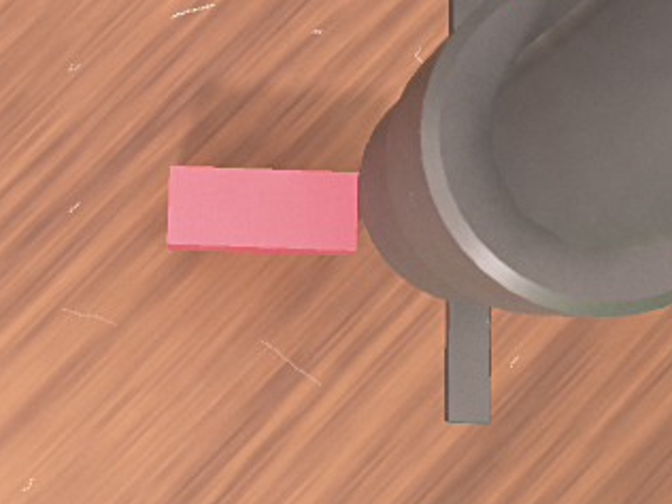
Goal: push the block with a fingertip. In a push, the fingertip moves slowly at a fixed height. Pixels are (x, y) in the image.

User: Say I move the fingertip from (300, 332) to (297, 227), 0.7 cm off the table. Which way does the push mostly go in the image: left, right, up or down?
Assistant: up

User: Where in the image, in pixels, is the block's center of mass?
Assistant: (259, 212)

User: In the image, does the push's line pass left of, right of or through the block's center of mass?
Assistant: Right of it

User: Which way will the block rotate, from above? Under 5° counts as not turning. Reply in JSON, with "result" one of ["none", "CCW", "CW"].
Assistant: {"result": "CCW"}
